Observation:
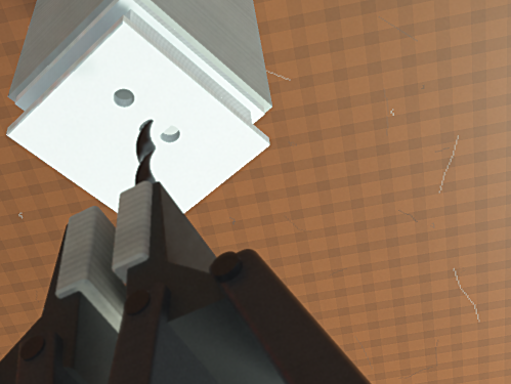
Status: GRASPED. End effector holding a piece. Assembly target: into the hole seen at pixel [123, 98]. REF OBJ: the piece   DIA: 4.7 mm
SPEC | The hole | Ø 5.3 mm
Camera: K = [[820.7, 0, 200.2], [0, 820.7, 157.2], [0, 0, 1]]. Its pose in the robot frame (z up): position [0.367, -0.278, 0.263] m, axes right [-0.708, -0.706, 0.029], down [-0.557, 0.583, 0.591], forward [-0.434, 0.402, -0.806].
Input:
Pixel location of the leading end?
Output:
(146, 125)
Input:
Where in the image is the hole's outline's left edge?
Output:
(112, 97)
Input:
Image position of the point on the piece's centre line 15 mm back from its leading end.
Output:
(145, 166)
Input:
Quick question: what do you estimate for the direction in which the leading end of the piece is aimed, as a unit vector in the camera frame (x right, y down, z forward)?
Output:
[-0.05, -0.63, 0.78]
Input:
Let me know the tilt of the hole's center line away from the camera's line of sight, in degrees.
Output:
32.3°
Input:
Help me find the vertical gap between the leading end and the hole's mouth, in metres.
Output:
0.0095 m
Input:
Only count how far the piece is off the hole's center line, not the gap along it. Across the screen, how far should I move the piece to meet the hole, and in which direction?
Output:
5.7 mm to the left
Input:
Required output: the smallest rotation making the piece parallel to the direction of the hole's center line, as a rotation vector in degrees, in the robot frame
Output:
[1, 3, 0]
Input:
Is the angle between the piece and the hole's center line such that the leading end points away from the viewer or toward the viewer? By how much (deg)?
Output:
toward, 2.5°
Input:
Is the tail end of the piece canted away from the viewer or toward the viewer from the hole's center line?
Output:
away
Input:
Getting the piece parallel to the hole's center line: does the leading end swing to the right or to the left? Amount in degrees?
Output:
right, 1.2°
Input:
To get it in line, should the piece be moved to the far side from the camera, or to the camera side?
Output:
To the camera side, 1.1 mm.
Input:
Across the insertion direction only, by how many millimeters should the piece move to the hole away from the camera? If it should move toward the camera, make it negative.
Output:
-1.1 mm
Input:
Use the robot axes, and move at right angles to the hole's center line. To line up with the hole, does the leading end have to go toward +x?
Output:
yes
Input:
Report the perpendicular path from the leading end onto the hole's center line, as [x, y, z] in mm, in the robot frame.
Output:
[5.1, 2.7, 0.0]
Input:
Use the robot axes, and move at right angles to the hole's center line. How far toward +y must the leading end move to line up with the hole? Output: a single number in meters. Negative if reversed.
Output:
+0.0027
